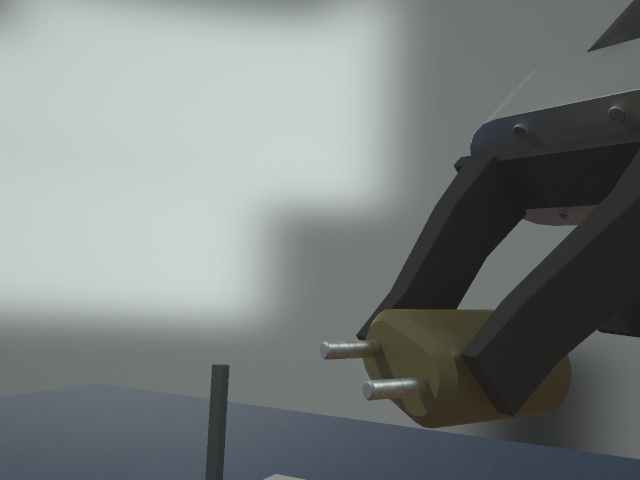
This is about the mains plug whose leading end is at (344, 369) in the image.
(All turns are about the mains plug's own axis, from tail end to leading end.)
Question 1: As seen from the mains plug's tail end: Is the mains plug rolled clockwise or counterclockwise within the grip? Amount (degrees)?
Counterclockwise, 20°

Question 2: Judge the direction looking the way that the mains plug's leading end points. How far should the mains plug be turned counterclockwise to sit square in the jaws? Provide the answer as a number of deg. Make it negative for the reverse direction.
-20
